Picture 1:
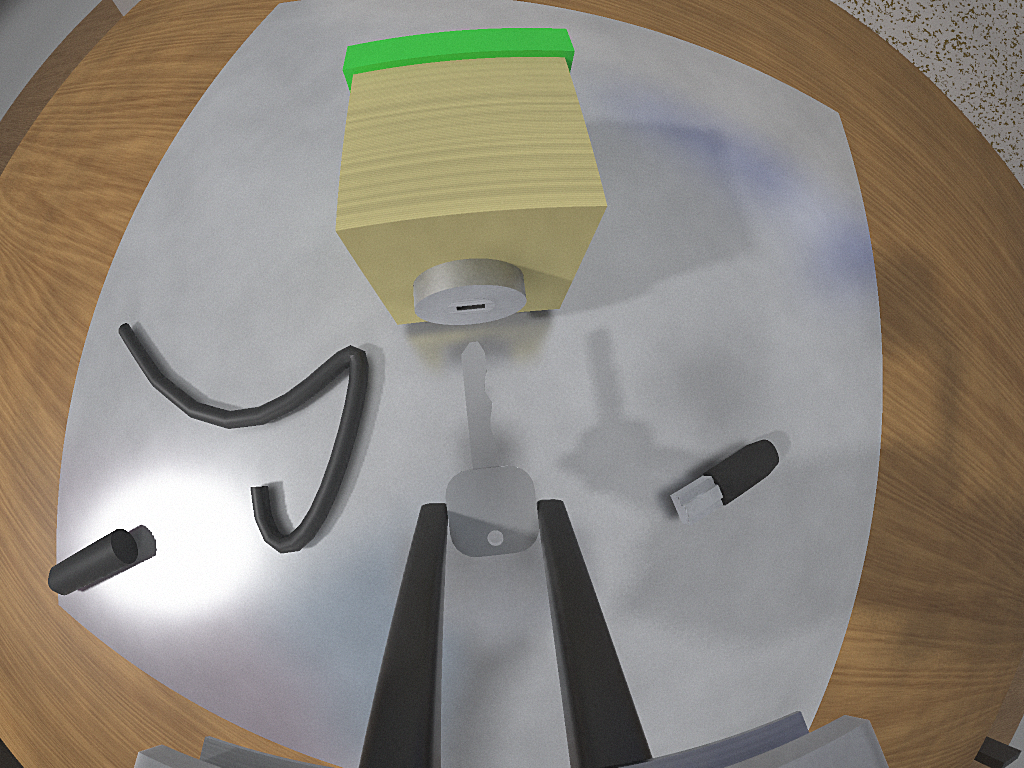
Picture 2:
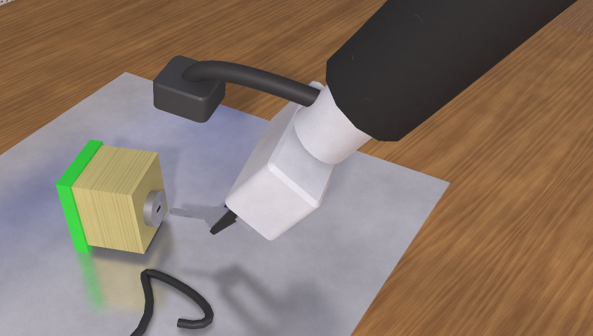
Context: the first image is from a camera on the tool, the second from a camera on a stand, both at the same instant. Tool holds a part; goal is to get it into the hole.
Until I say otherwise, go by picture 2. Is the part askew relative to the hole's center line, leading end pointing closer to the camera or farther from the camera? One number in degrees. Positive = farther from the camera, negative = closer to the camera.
0
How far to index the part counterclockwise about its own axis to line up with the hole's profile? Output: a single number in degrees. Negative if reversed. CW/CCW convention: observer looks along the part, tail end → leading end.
0
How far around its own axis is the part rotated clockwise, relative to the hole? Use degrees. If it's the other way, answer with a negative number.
0
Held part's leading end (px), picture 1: (474, 343)
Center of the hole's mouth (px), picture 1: (470, 307)
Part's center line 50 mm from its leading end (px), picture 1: (495, 535)
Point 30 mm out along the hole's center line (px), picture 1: (481, 418)
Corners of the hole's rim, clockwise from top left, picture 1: (456, 306), (484, 303), (484, 307), (456, 310)
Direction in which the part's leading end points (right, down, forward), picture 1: [-0.11, -0.98, 0.16]
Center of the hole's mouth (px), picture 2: (158, 209)
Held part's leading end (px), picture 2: (170, 210)
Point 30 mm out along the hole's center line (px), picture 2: (192, 214)
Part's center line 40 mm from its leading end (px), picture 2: (216, 217)
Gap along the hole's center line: 10 mm
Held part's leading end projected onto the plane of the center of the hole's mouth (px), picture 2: (158, 208)
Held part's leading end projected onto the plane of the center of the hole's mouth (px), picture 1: (470, 306)
